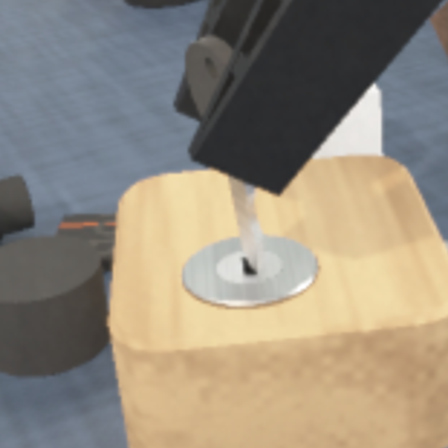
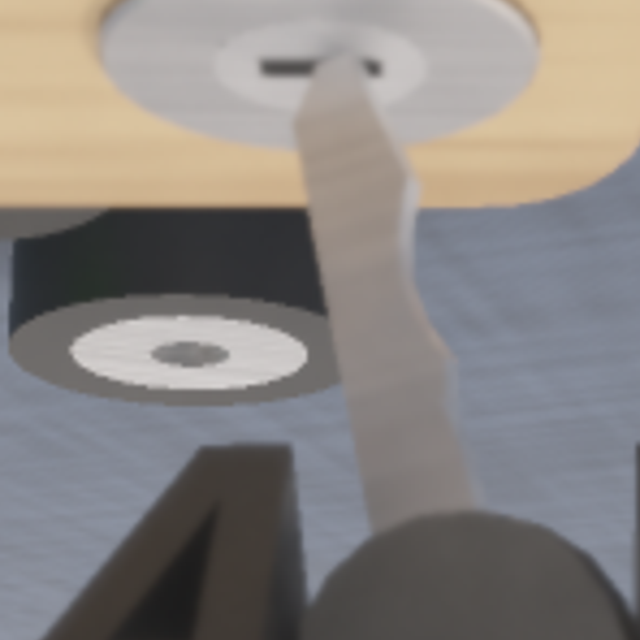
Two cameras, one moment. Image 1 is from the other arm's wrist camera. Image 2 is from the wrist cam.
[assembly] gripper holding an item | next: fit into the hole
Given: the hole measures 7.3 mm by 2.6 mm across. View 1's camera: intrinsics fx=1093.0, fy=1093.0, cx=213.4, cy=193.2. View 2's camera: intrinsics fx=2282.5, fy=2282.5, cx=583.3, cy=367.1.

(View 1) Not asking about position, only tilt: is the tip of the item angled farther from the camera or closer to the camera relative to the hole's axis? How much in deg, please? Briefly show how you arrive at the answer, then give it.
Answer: If it were straight, the item would be seen about 60° from end-on
It's seen about 50° from end-on
Its rear end leans 60 - 50 = 10° closer to the camera, so its tip points farther from the camera
So: 10° farther
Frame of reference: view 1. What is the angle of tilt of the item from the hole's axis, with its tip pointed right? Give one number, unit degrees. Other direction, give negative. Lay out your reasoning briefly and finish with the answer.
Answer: Tip at (258, 266)
30 mm back along its center line: (232, 136)
If it were straight, that would be at (244, 119)
The difference has a component of 13.6 px left
At about 5.73 px/mm, that's 13.6 / 5.73 = 2.4 mm
Its rear end leans asin(2.4 / 30) = 5° that way, so its tip points right
So: 5
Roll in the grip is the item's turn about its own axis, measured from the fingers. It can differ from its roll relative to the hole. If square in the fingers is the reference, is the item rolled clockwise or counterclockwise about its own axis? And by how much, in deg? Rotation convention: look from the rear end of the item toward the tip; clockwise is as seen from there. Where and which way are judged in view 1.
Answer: 21° counterclockwise
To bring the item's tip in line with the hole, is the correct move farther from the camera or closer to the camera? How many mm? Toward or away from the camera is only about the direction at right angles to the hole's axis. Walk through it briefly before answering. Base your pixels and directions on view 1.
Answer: View 1: tip at (258, 266), hole at (249, 266)
View 2: tip at (339, 62), hole at (320, 67)
Let g be the gap along the axis, d the offset away from view 1's camera, and s the offset to the right in view 1
s ≈ 1.6 mm
In view 1 it looks -0.2 mm out along the axis: 0.87 g + 0.5 d = -0.2
In view 2 it looks 1.1 mm across the axis (right is positive): -1.0 d + 0.01 s = 1.1
Solving: g = 0.4 mm, d = -1.1 mm
So: 1.1 mm farther
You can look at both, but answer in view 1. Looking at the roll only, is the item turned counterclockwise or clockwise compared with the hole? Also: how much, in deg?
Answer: 27° counterclockwise
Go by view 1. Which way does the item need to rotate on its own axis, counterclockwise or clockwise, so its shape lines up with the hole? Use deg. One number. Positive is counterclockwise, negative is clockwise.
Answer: -27
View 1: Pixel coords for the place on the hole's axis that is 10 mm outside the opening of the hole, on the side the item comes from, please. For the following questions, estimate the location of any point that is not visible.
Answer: (245, 219)
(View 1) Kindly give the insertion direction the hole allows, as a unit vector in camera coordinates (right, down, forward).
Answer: [0.10, 0.90, 0.43]
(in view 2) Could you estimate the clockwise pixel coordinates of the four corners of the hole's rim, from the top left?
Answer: (257, 57), (382, 58), (382, 77), (259, 75)
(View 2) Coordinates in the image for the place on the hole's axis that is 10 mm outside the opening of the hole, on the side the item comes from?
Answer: (320, 224)
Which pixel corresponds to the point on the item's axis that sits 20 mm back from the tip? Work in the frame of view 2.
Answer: (404, 389)
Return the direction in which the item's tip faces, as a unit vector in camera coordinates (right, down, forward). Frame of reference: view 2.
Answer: [-0.21, -0.96, 0.20]
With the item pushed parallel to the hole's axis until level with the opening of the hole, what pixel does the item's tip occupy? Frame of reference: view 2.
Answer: (339, 55)
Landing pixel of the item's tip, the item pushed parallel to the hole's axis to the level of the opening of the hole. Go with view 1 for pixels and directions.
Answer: (258, 268)
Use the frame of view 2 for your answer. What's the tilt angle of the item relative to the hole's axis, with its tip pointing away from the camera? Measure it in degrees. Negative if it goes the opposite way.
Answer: -5
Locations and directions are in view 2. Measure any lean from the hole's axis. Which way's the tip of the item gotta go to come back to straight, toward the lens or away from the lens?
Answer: Away
